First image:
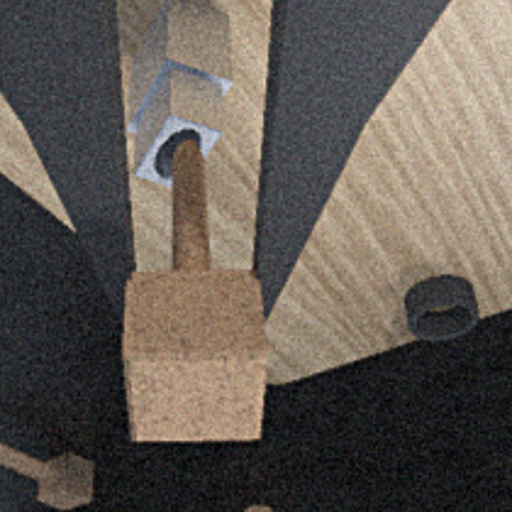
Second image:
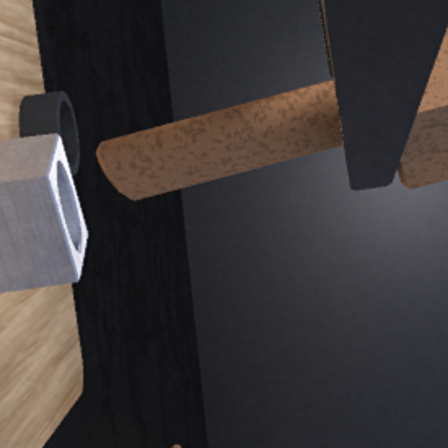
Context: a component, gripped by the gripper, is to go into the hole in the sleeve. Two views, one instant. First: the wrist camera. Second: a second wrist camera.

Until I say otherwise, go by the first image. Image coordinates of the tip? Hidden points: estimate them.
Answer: (188, 167)
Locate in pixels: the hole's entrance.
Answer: (176, 155)
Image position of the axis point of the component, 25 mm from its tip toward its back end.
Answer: (190, 239)
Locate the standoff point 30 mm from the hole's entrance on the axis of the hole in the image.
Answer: (175, 257)
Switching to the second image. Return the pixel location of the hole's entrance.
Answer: (69, 207)
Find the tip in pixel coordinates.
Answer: (114, 173)
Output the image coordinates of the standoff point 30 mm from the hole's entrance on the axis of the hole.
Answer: (247, 183)
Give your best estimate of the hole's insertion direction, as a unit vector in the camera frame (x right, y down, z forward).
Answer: [-0.99, 0.13, -0.09]
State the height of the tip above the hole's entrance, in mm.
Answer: 8.5
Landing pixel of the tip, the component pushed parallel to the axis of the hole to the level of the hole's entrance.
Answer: (62, 180)
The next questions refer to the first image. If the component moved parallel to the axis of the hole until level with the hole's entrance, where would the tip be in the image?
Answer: (188, 141)
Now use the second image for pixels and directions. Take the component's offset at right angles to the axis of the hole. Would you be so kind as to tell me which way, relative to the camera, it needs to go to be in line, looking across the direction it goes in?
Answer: Away from the camera
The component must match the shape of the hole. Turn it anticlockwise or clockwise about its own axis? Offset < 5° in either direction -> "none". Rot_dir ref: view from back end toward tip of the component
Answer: Clockwise
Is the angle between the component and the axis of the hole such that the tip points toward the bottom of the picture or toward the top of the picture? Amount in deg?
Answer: 7° down
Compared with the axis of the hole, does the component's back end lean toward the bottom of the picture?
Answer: No
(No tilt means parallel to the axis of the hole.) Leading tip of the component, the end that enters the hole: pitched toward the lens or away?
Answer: Away
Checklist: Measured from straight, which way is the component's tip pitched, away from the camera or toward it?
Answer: The tip is pitched 9° away from the camera.
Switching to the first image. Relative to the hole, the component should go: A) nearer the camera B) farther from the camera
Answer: B
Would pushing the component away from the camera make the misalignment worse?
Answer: No
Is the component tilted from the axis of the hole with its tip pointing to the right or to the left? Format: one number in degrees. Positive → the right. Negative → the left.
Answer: -1
